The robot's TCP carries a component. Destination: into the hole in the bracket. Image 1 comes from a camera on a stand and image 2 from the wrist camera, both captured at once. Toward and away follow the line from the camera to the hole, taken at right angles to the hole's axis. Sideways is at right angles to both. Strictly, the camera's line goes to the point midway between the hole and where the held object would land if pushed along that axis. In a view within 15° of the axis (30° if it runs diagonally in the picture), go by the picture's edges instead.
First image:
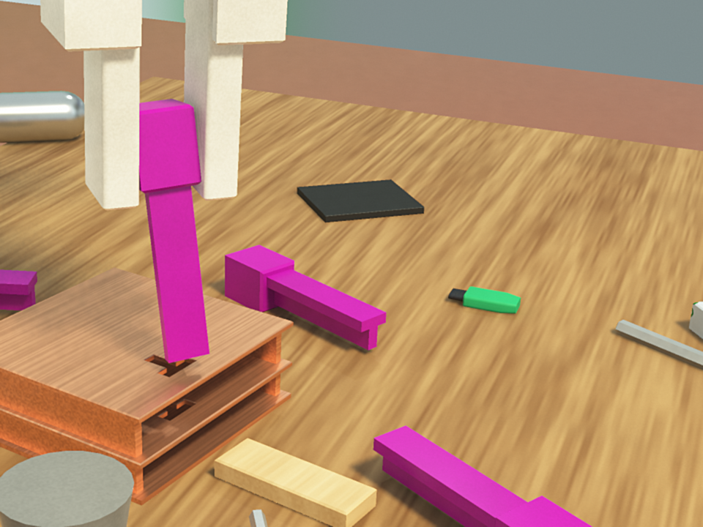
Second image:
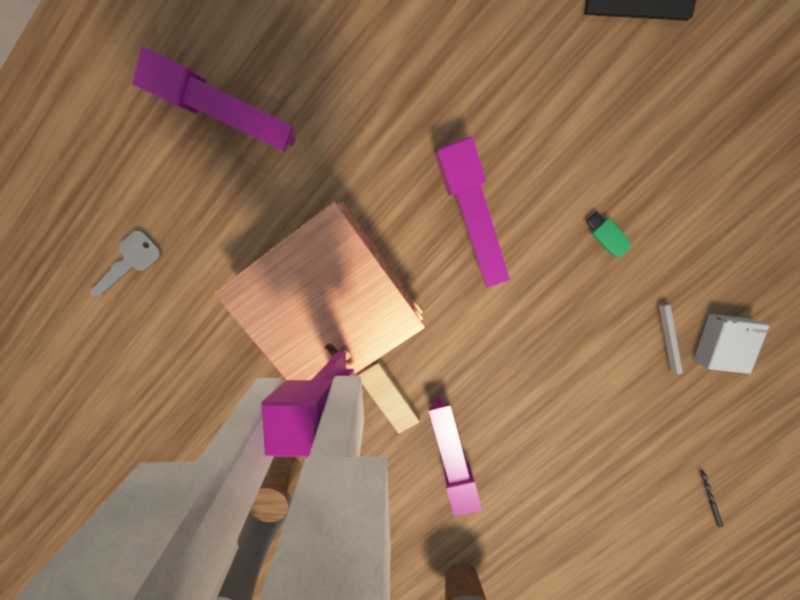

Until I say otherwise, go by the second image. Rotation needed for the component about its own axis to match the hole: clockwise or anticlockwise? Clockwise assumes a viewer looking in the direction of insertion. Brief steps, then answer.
Across its leading end, its midline runs from (329, 364) to (354, 364)
Matched to the hole, that would run from (332, 370) to (351, 357)
So it's rolled about 34° clockwise
=> anticlockwise
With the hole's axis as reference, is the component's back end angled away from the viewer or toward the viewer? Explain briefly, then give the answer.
If it were straight, the component would be seen about 26° from end-on
It's seen about 20° from end-on
Its back end leans 26 - 20 = 6° toward the viewer, so its leading end points away from the viewer
=> toward
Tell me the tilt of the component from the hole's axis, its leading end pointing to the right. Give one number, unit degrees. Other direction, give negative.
6
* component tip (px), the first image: (183, 352)
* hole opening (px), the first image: (165, 362)
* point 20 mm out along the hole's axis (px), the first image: (164, 306)
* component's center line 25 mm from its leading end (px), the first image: (174, 277)
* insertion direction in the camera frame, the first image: [-0.04, 0.92, 0.39]
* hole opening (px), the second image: (334, 354)
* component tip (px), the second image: (341, 364)
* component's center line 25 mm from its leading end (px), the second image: (330, 378)
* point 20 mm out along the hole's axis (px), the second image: (327, 370)
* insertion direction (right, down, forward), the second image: [0.01, -0.24, 0.97]
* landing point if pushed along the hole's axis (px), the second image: (343, 360)
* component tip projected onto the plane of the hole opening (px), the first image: (183, 365)
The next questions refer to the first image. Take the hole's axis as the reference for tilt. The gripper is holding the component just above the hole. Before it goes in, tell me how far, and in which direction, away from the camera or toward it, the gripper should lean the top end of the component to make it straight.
8 degrees, toward the camera
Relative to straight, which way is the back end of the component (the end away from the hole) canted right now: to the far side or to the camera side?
Far side
